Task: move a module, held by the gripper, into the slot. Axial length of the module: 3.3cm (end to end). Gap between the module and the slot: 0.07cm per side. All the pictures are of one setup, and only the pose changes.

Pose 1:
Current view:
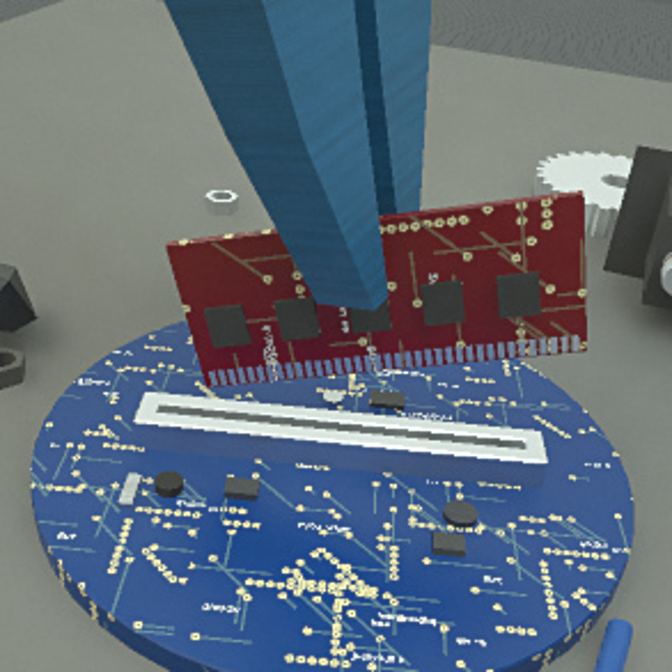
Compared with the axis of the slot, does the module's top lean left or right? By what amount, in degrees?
left, 14°

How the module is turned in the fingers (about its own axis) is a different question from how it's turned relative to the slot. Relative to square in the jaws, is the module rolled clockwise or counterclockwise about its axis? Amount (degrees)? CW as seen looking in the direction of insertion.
counterclockwise, 25°

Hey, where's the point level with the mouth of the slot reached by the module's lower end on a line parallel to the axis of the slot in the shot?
(381, 430)

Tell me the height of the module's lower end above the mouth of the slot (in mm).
15 mm

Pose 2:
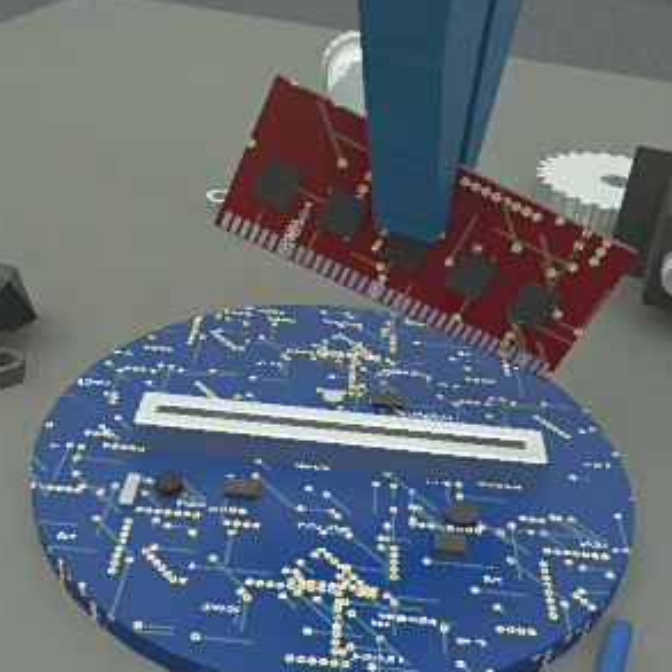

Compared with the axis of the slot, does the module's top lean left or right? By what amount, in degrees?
right, 20°

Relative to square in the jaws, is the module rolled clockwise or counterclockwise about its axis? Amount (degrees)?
counterclockwise, 17°

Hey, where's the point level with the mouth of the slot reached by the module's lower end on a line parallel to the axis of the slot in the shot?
(371, 396)

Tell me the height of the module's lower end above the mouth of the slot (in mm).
23 mm

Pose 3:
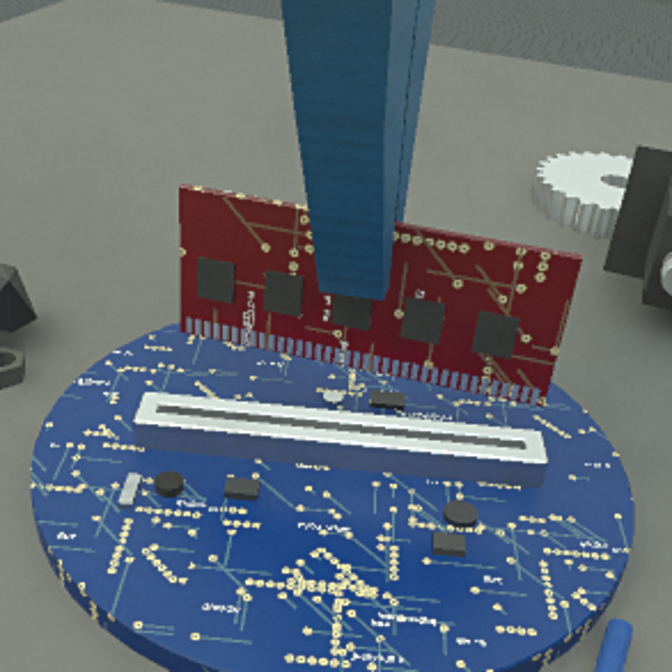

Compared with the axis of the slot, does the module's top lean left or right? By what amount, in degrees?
0°

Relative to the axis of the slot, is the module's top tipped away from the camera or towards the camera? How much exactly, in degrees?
0°

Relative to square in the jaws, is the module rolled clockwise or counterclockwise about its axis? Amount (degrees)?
0°

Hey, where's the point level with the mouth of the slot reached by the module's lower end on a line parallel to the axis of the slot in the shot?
(350, 417)

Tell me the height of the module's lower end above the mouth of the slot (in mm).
13 mm

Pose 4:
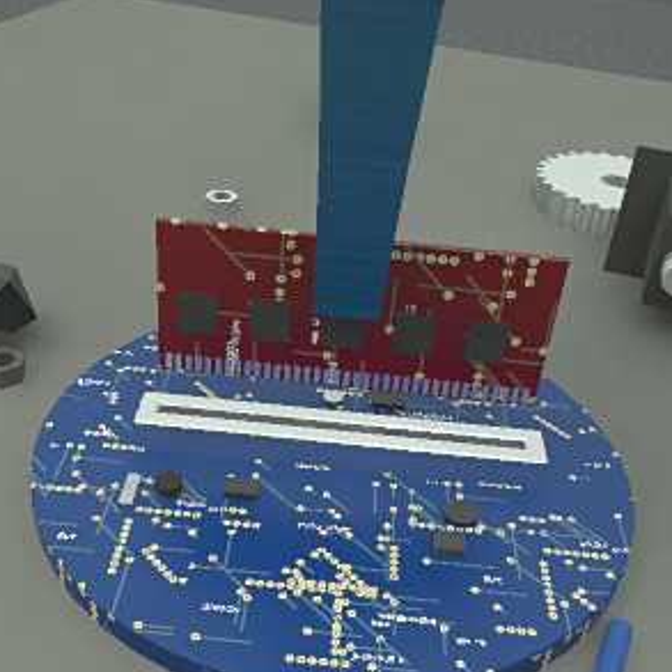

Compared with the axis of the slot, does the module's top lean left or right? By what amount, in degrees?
0°

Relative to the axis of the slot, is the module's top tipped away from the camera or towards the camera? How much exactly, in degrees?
0°

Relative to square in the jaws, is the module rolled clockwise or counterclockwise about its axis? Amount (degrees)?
0°

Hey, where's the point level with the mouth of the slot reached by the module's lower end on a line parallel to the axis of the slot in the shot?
(341, 425)

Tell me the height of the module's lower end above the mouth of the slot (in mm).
10 mm

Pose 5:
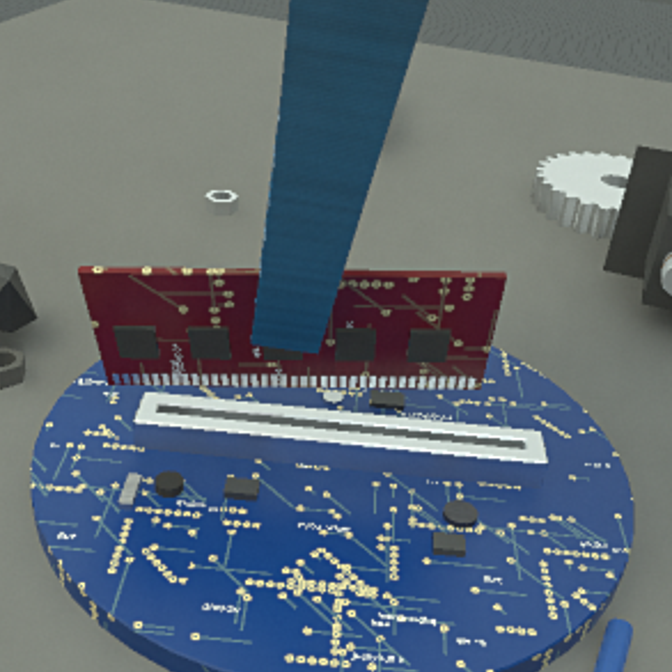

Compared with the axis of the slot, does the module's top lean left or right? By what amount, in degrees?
left, 3°

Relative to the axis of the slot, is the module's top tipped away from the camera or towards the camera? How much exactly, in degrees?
towards, 18°

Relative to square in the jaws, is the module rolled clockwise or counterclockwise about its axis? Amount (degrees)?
clockwise, 1°

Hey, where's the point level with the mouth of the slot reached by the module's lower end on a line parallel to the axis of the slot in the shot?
(292, 418)

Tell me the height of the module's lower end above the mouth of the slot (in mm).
8 mm

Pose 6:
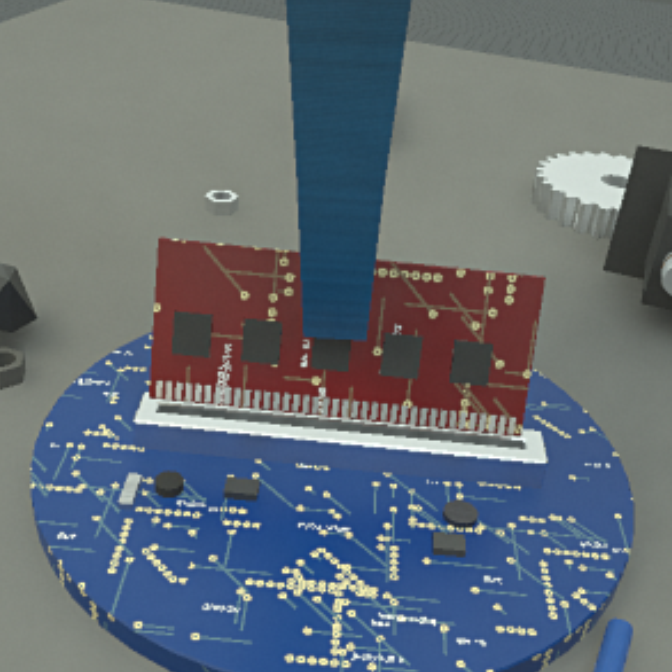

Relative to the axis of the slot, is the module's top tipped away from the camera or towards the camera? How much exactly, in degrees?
away, 21°

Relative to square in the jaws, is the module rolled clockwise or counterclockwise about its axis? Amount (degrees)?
0°

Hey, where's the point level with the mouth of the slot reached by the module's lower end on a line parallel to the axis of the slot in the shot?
(332, 432)

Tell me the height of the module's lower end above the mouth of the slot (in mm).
4 mm

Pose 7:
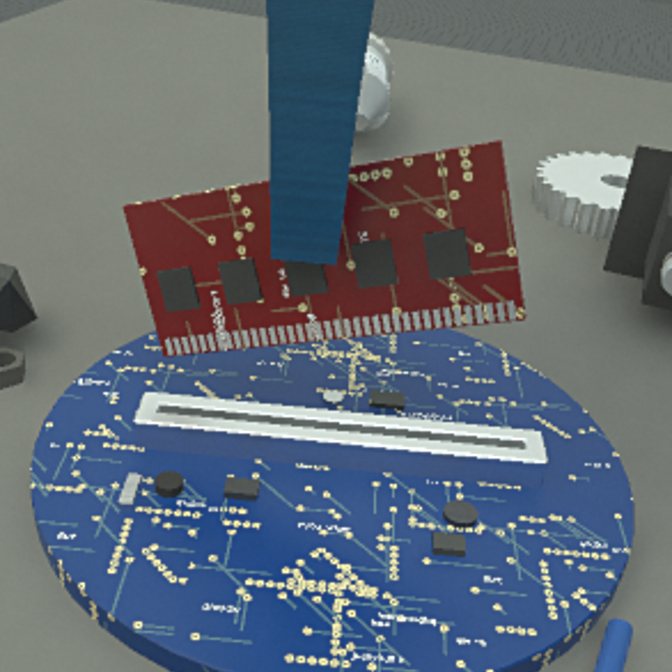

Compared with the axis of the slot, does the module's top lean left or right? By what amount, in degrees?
left, 17°

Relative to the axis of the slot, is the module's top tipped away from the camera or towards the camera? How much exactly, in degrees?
away, 14°

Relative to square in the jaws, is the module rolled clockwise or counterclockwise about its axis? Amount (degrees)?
clockwise, 12°

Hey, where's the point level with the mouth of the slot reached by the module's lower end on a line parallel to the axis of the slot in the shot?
(324, 419)

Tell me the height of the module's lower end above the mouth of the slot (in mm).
20 mm

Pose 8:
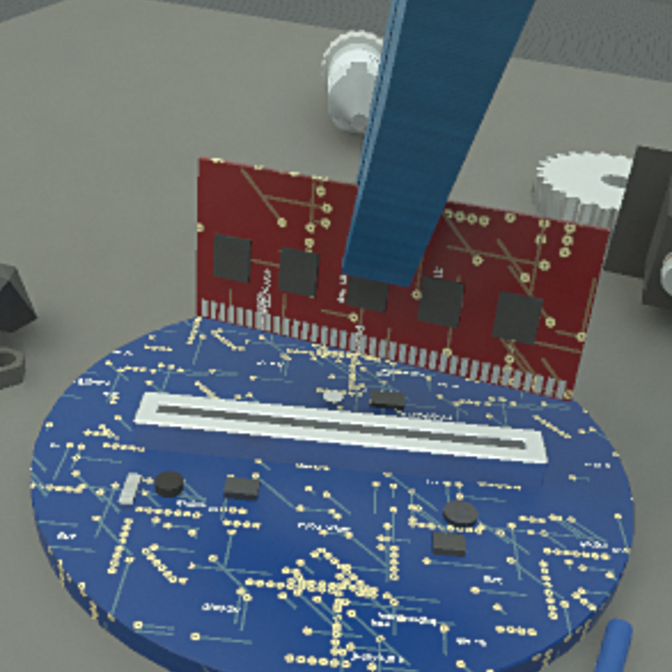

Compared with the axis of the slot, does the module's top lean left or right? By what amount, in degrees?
left, 1°

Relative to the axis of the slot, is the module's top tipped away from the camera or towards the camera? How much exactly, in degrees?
away, 6°

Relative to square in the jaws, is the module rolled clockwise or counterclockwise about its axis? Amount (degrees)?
clockwise, 17°

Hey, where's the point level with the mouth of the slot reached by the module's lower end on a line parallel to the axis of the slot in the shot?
(362, 438)

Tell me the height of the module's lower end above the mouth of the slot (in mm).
20 mm
